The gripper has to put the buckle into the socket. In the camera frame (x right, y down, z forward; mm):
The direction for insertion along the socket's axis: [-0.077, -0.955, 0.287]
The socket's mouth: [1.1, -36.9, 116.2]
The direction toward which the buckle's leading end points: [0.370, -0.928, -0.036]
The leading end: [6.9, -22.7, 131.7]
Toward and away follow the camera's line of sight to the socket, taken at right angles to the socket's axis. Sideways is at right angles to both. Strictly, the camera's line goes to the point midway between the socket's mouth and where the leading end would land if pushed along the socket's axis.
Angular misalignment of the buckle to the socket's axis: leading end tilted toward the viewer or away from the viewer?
toward
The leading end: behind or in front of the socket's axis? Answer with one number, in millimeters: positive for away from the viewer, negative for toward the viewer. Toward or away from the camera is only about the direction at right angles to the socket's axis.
19
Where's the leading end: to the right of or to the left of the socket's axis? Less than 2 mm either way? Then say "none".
right
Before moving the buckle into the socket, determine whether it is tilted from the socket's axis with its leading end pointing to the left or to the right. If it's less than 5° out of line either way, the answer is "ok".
right
